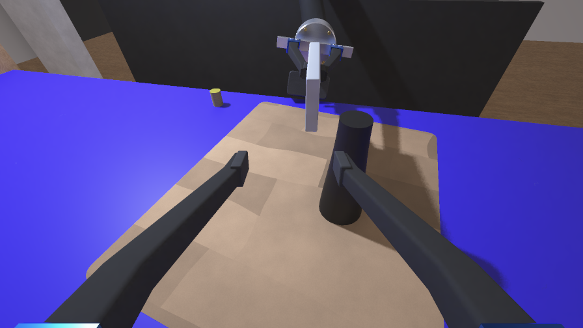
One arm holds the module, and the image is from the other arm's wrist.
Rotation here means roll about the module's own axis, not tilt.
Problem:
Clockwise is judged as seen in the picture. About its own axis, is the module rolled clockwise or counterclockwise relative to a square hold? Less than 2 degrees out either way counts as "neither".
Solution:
Counterclockwise
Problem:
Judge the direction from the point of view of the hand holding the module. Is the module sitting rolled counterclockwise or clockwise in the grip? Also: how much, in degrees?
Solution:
Clockwise, 8 degrees
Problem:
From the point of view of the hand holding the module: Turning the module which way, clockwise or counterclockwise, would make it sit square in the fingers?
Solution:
Counterclockwise
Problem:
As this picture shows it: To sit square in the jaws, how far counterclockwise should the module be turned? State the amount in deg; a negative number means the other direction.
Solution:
-8
